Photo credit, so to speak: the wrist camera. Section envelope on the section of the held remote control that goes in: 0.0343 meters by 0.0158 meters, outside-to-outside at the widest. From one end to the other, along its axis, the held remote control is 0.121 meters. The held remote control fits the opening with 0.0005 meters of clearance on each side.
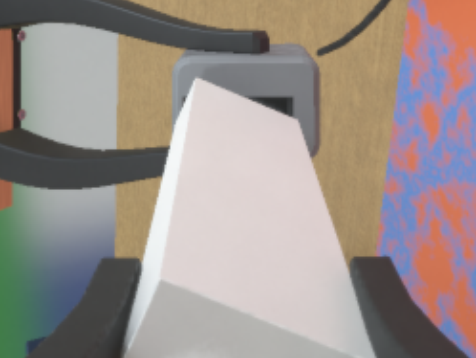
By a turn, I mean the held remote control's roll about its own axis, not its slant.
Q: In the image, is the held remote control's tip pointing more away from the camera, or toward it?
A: away
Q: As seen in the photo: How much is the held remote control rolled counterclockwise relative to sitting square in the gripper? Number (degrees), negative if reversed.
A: -24
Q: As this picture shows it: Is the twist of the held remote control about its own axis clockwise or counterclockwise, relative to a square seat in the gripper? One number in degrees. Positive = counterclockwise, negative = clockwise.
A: -24
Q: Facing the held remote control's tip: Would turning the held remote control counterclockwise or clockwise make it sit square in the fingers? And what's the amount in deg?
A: 24° clockwise
